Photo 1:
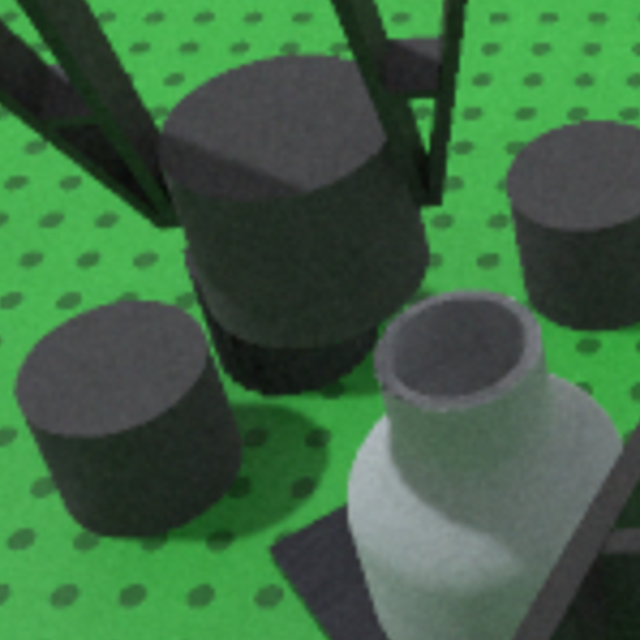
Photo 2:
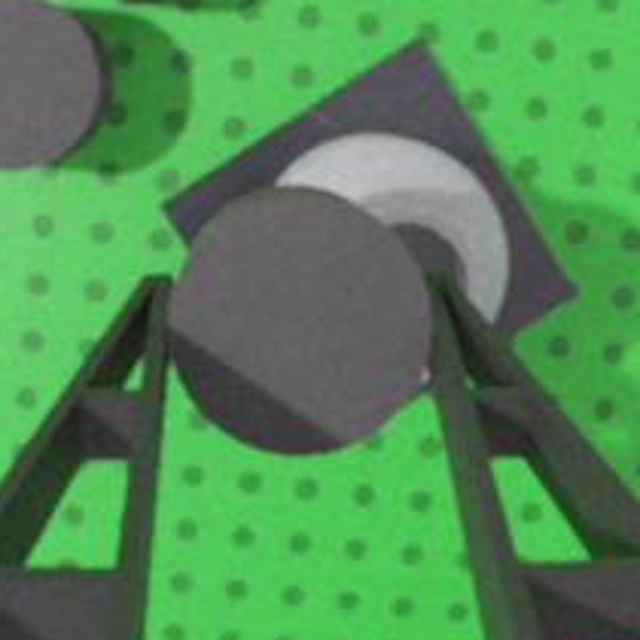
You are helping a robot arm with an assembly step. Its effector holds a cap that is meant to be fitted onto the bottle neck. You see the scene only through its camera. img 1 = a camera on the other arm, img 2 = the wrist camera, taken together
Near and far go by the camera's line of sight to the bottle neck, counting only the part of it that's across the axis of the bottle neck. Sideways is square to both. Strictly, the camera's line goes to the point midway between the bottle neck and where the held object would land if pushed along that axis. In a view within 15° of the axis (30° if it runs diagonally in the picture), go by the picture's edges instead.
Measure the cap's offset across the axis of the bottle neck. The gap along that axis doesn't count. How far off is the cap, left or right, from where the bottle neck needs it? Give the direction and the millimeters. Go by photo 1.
15.8 mm left

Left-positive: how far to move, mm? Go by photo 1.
-15.8 mm

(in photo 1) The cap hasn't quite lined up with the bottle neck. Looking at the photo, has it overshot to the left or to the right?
It has overshot to the left.
